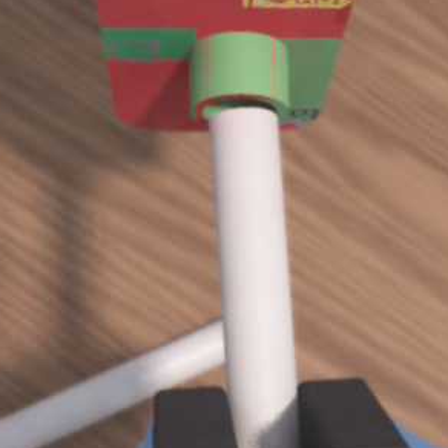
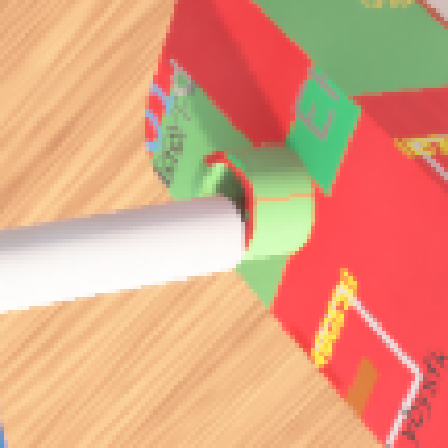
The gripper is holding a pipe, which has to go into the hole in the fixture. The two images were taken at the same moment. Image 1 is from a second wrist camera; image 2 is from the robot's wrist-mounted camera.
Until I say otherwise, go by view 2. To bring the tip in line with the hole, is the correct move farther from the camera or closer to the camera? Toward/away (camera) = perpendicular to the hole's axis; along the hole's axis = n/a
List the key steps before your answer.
View 2: tip at x=221, y=231, hole at x=222, y=206
View 1: tip at x=243, y=120, hole at x=239, y=112
Let g be the gap along the axis, d the offset away from view 2's camera, and s the offset downward in view 2
s ≈ 2.6 mm
In view 2 it looks 0.4 mm out along the axis: 0.83 g + 0.56 d = 0.4
In view 1 it looks 0.4 mm across the axis (right is positive): 0.61 d + 0.79 s = 0.4
Solving: g = 2.3 mm, d = -2.7 mm
Final answer: farther

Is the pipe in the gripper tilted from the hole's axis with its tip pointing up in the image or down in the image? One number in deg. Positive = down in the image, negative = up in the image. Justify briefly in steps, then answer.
Tip at x=221, y=231
20 mm back along its center line: x=54, y=261
If it were straight, that would be at x=56, y=253
The difference has a component of 7.5 px down in the image
At about 9.95 px/mm, that's 7.5 / 9.95 = 0.8 mm
Its rear end leans asin(0.8 / 20) = 2° that way, so its tip points up in the image
Final answer: -2

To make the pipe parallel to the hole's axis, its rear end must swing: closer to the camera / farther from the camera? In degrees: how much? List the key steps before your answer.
If it were straight, the pipe would be seen about 56° from end-on
It's seen about 58° from end-on
Its rear end leans 58 - 56 = 2° farther from the camera, so its tip points closer to the camera
Final answer: 2 degrees closer
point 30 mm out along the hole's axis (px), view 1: x=244, y=359
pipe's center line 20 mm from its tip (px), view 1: x=254, y=288
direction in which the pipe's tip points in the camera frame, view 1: [-0.07, -0.99, 0.10]
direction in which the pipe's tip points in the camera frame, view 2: [0.92, -0.16, 0.36]
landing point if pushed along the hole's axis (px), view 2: x=240, y=229
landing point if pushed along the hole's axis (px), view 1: x=242, y=100
